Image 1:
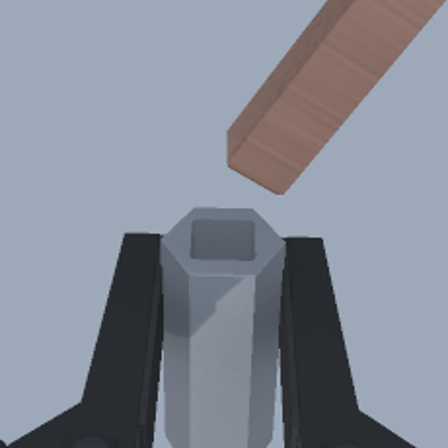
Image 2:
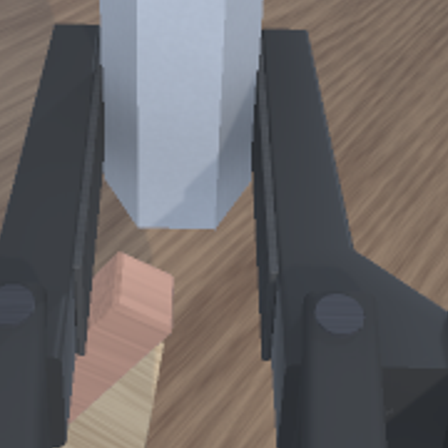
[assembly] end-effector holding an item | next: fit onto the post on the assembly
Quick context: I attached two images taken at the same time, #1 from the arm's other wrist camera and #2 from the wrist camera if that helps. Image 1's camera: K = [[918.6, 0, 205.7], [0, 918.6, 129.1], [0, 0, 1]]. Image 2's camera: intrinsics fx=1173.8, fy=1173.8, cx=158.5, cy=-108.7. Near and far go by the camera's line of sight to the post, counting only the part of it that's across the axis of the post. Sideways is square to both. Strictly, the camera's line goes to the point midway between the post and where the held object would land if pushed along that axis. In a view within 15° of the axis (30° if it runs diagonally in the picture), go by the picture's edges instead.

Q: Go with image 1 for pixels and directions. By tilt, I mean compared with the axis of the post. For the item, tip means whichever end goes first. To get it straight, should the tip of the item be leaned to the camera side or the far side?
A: Lean it 15.7° to the far side.
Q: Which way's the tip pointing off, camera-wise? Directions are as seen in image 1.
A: Toward the camera.
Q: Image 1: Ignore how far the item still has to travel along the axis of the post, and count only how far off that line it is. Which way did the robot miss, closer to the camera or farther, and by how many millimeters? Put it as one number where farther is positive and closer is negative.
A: +6.5 mm
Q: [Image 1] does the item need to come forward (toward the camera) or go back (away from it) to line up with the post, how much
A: forward, 6.5 mm
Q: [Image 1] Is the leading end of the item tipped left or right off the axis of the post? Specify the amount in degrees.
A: left, 29.2°
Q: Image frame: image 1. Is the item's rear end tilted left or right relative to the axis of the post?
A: right
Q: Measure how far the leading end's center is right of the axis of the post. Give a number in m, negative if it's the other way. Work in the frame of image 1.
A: 0.0035
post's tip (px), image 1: x=251, y=165
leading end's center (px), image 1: x=223, y=239
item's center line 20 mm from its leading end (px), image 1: x=221, y=334
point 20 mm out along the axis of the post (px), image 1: x=175, y=260
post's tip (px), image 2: x=146, y=289
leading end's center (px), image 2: x=177, y=181
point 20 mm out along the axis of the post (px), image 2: x=231, y=209
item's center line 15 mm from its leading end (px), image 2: x=179, y=94
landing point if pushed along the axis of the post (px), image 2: x=114, y=244
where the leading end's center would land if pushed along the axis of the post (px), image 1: x=282, y=167
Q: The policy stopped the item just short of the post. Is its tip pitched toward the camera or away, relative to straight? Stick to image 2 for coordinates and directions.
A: Its tip is pitched away from the camera.
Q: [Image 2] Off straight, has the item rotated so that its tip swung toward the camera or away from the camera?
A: Away from the camera
